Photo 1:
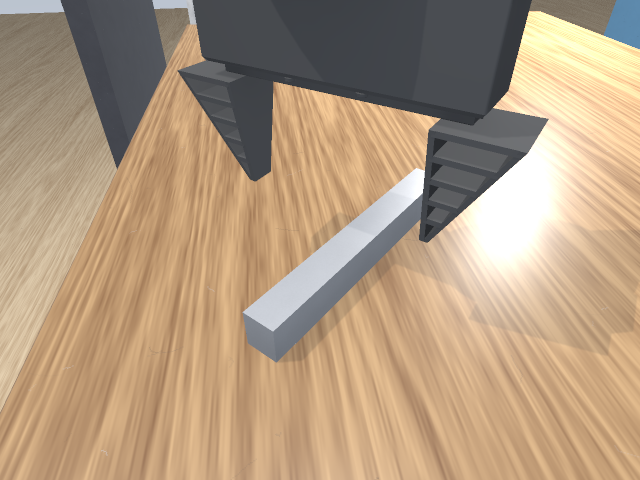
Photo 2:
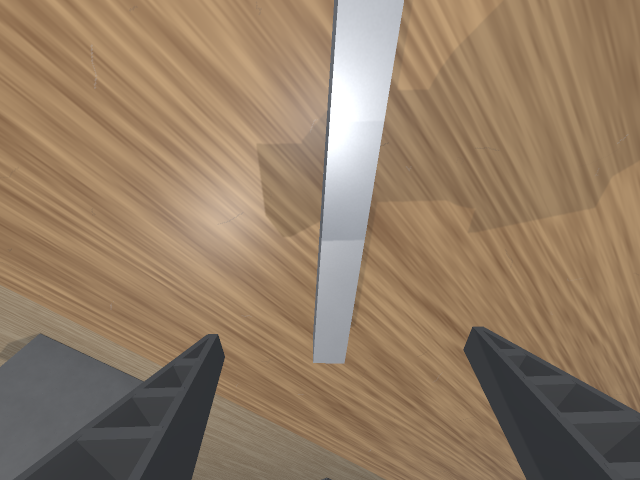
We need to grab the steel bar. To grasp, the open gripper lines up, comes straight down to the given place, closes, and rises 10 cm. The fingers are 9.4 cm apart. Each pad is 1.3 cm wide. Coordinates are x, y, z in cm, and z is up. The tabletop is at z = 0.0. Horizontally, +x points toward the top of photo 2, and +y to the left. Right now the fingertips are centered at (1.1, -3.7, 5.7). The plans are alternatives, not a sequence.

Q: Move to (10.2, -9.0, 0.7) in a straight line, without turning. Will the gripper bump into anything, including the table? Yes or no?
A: Yes

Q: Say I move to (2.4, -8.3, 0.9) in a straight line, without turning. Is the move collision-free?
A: No

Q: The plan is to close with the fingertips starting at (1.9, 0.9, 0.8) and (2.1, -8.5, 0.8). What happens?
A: It's held firmly, and lifts cleanly.

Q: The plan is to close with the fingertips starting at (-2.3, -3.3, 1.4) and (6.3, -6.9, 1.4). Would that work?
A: No

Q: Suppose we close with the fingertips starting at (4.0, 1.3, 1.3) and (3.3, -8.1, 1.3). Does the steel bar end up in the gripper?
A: Yes

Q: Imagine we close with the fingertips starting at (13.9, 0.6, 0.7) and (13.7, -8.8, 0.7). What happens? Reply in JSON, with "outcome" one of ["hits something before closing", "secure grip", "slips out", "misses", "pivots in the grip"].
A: {"outcome": "misses"}

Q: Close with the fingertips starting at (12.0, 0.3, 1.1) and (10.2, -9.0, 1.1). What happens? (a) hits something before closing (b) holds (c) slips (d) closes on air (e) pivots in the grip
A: e

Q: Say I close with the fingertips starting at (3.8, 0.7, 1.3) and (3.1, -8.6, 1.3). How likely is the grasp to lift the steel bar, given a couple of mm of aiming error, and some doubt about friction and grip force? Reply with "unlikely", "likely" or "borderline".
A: likely

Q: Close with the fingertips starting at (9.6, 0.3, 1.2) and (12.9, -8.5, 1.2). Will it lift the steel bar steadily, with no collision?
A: No

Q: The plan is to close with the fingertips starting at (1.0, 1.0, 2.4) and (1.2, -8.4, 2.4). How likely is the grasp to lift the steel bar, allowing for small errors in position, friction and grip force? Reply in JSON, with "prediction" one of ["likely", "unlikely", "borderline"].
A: {"prediction": "borderline"}
